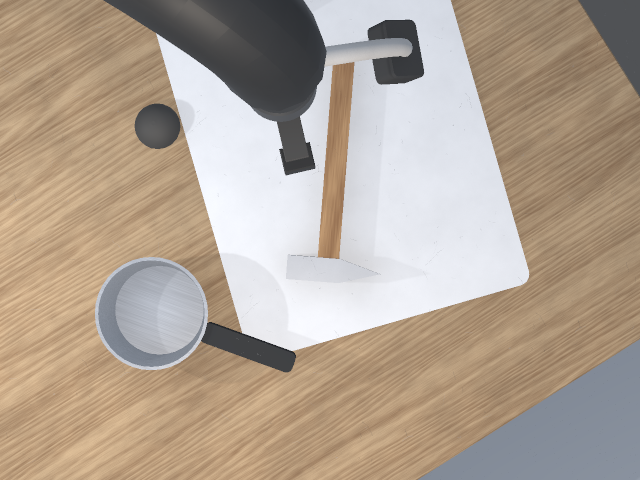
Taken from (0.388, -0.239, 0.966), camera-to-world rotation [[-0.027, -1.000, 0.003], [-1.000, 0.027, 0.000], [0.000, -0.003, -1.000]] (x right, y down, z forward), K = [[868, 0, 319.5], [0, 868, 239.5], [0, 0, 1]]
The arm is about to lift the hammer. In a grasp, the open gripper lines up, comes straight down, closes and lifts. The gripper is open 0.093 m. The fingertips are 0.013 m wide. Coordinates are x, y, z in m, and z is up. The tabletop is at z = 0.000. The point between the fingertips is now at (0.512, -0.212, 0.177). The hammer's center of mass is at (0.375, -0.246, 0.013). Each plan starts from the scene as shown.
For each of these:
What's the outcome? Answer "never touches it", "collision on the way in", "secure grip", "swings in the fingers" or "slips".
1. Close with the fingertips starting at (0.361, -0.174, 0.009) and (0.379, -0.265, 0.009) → secure grip
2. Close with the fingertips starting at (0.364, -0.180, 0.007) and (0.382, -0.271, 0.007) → secure grip
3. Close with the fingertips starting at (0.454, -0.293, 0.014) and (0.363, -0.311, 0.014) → never touches it
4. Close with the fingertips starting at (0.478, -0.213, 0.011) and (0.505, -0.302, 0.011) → swings in the fingers
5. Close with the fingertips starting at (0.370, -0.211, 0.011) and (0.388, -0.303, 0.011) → collision on the way in
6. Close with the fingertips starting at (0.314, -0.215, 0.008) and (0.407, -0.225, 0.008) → secure grip
